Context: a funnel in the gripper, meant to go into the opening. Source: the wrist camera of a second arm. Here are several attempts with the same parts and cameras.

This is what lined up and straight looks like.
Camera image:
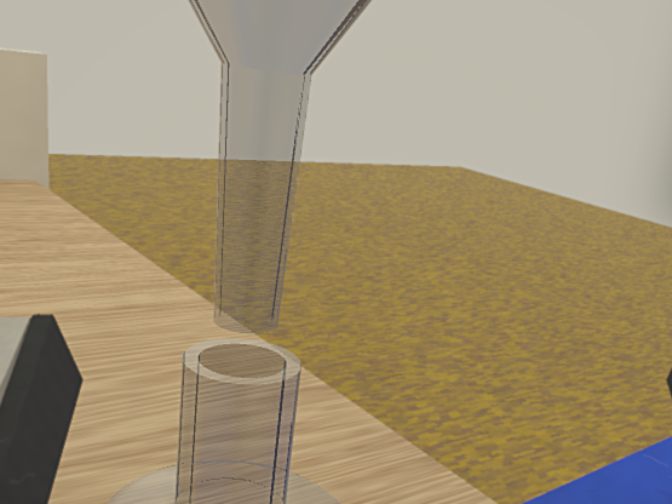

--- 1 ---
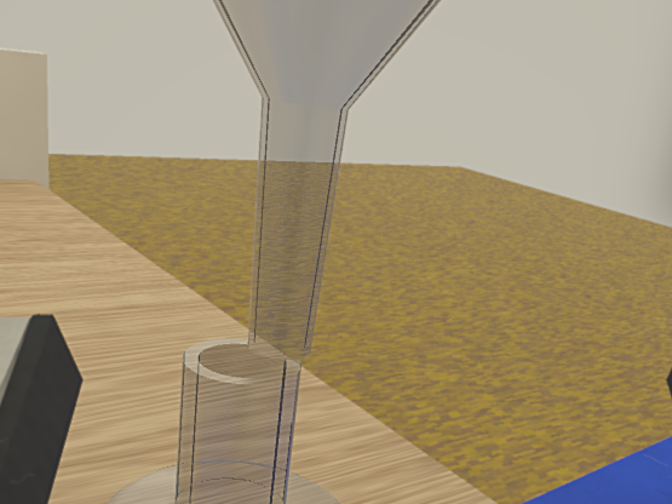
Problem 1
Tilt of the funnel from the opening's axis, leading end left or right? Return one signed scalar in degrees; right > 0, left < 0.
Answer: 0

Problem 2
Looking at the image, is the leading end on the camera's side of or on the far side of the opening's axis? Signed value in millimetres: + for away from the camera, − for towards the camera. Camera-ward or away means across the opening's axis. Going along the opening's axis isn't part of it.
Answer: 0

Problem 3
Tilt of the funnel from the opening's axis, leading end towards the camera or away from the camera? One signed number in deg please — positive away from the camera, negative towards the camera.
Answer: -2

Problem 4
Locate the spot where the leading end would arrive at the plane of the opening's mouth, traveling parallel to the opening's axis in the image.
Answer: (277, 362)

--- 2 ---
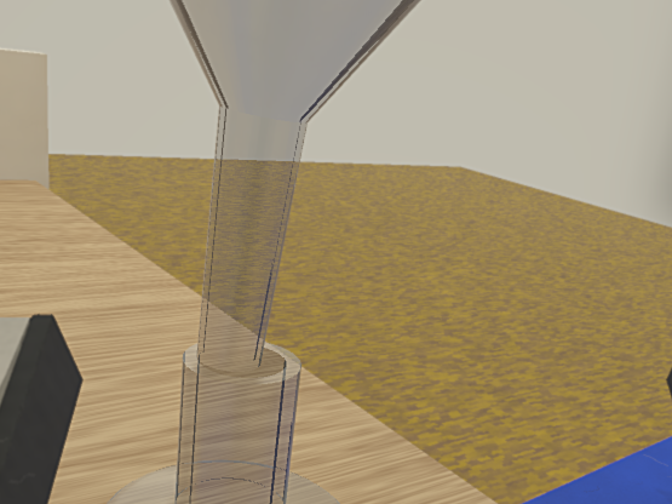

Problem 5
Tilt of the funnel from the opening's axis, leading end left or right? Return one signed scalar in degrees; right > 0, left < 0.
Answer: -3

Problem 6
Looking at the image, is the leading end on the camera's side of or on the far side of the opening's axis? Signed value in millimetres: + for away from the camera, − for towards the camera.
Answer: -1

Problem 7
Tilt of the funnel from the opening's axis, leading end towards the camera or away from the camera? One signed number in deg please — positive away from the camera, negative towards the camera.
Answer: -1

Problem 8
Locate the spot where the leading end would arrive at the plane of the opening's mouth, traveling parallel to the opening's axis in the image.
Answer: (228, 362)

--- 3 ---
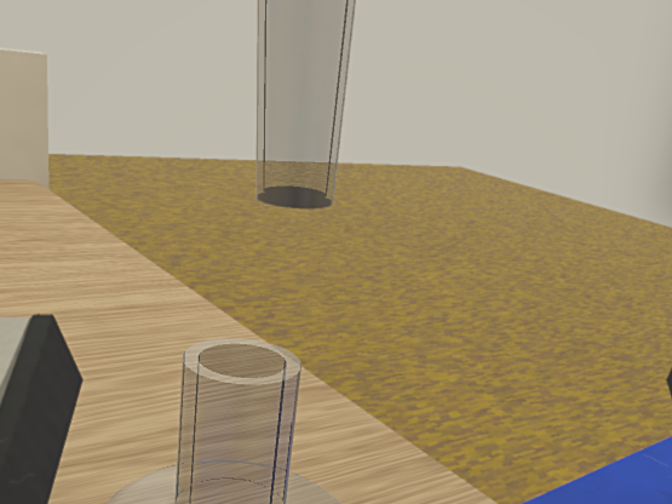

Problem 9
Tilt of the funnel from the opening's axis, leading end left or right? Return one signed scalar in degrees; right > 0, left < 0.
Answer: +2

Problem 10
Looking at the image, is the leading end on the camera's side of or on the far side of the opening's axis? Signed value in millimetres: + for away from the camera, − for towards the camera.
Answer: -13

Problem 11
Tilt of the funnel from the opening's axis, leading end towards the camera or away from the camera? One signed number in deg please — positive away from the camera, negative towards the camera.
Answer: +1

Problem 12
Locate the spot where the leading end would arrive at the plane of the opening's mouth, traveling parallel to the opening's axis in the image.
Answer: (274, 401)

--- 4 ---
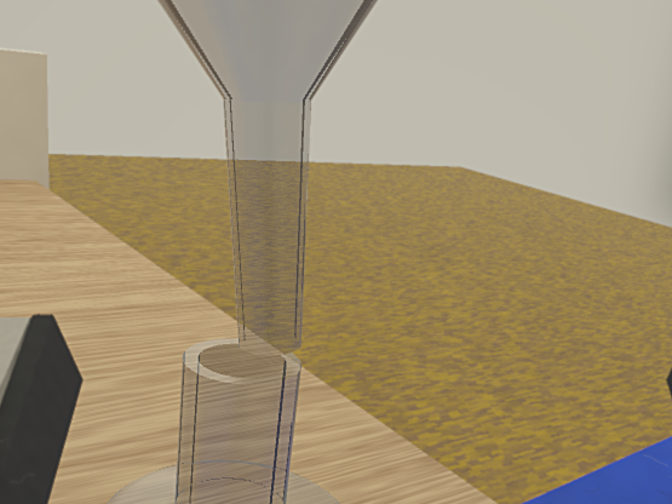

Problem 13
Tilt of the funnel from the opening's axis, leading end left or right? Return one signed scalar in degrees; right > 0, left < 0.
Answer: +6

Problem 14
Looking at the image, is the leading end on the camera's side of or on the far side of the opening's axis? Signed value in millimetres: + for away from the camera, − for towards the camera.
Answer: +1

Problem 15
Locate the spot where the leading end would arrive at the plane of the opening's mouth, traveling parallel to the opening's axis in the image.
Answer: (268, 358)

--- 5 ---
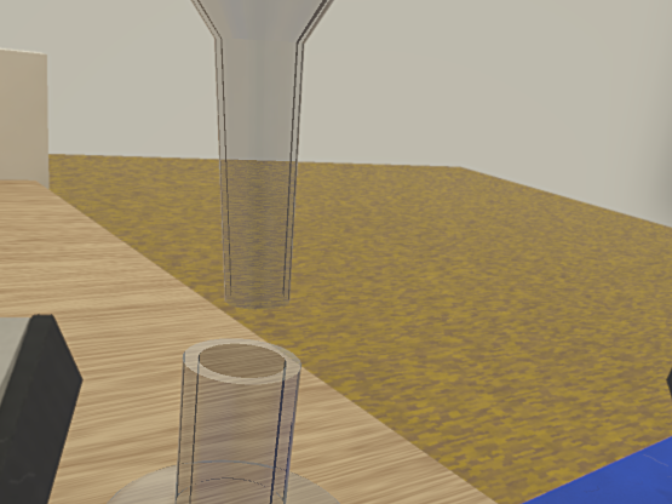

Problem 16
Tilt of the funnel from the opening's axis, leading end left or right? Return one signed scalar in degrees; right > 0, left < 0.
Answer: +4

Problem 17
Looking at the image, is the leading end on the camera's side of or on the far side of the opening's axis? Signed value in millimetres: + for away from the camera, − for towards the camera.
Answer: +1

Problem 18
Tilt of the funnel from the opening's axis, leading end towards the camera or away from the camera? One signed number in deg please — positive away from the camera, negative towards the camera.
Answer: -2

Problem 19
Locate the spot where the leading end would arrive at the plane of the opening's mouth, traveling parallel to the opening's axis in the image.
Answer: (252, 359)

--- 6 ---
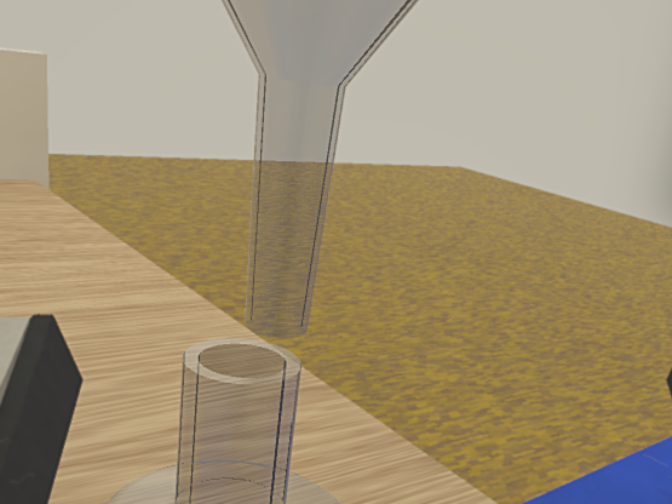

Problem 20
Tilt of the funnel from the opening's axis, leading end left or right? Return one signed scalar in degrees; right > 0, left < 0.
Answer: 0

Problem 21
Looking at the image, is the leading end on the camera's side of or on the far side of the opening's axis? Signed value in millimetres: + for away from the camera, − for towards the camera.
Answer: +2

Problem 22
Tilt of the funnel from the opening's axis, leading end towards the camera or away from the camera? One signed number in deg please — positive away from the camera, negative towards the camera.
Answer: 0

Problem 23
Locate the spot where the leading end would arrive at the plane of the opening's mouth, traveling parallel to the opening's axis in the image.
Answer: (273, 358)

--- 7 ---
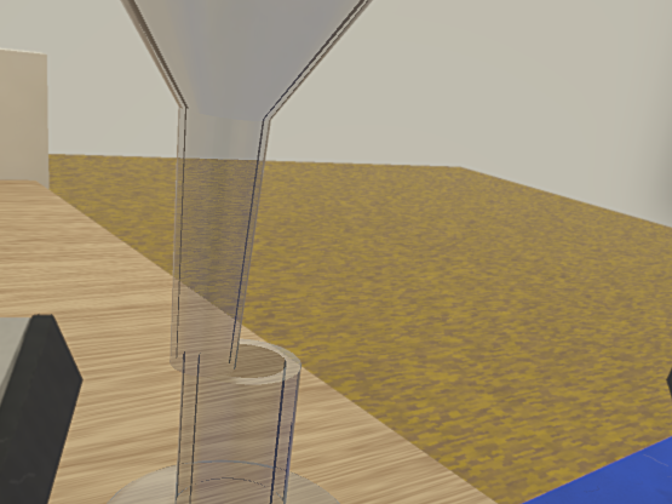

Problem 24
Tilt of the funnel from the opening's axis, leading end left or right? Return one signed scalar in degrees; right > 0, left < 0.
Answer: -1

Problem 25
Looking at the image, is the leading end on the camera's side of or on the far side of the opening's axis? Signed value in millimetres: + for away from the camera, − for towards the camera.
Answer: -3

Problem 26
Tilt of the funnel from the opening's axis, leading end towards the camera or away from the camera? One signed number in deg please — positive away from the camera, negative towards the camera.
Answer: +1

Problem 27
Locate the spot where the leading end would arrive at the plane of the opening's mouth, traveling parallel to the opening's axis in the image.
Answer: (202, 365)
